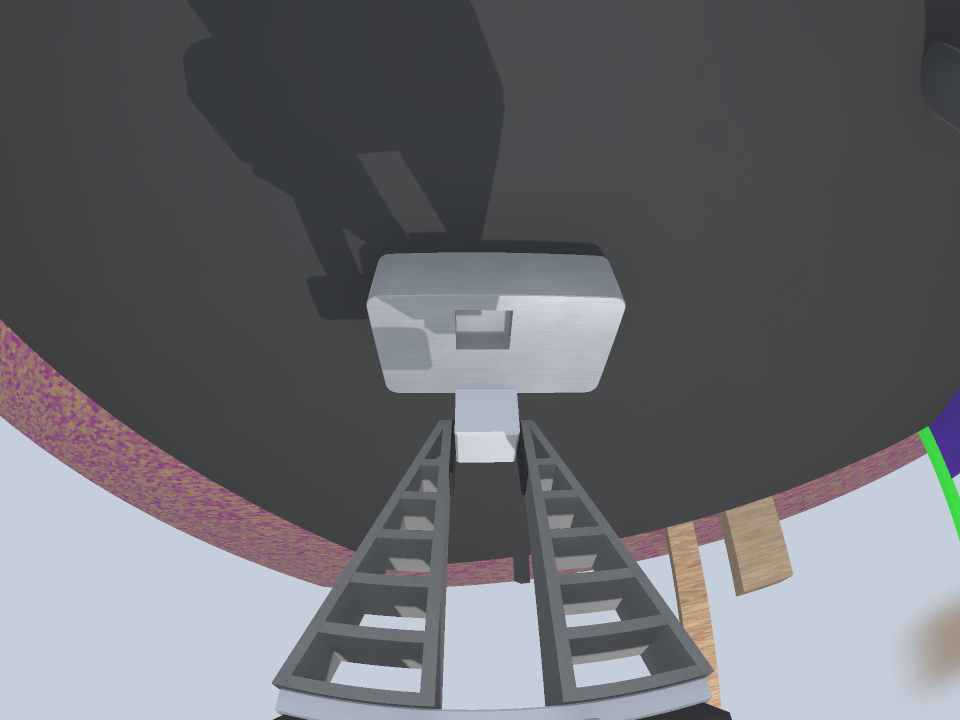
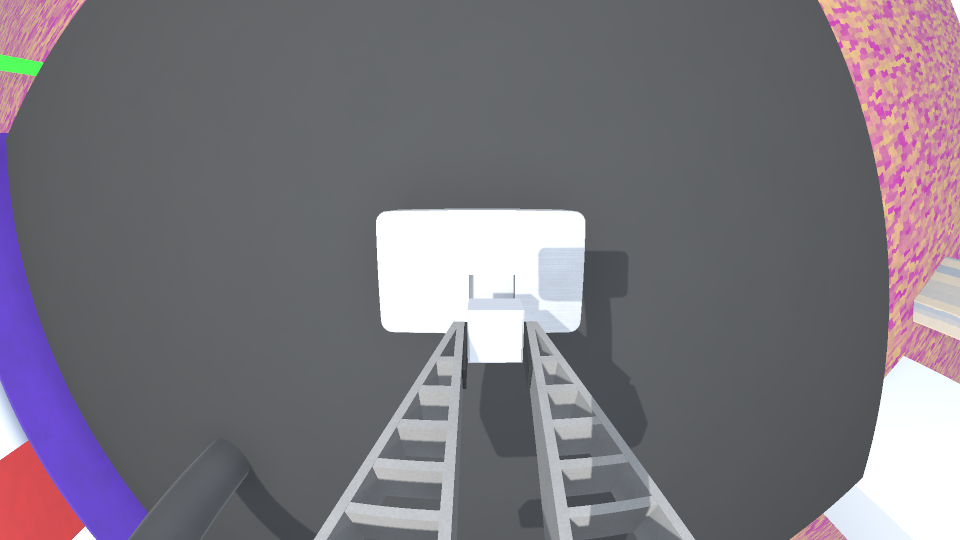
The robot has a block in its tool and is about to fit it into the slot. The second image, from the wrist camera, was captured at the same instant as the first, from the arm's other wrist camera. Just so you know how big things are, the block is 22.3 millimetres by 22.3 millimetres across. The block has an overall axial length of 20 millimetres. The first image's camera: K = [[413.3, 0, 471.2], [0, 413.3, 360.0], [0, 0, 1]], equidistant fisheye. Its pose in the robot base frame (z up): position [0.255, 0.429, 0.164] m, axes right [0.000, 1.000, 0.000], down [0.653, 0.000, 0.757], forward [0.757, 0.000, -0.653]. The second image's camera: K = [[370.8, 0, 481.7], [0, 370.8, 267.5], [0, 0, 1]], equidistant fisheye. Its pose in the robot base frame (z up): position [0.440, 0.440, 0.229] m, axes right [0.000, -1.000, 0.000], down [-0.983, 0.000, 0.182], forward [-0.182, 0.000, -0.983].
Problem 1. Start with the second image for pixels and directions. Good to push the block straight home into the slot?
Yes. It's lined up and straight, so guide it straight in.
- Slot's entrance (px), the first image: (483, 330)
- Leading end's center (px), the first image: (485, 404)
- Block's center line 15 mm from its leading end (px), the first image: (486, 437)
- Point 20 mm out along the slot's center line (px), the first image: (484, 364)
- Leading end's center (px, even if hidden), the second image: (494, 321)
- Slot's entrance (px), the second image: (491, 297)
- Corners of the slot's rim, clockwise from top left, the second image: (468, 275), (515, 275), (514, 319), (469, 319)
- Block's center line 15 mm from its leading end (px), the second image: (495, 333)
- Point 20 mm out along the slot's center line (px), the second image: (492, 307)
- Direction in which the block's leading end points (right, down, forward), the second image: [0.00, -0.18, 0.98]
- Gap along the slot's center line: 40.5 mm
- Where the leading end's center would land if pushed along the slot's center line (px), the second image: (491, 298)
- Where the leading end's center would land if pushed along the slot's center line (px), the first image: (483, 330)
